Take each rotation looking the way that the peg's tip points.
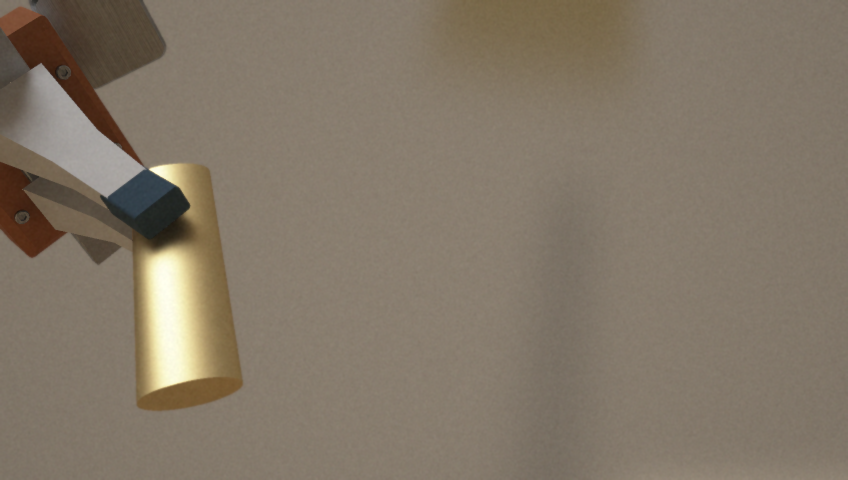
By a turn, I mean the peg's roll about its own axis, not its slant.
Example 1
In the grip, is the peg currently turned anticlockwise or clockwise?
anticlockwise
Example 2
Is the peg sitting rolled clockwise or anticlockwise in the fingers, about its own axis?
anticlockwise
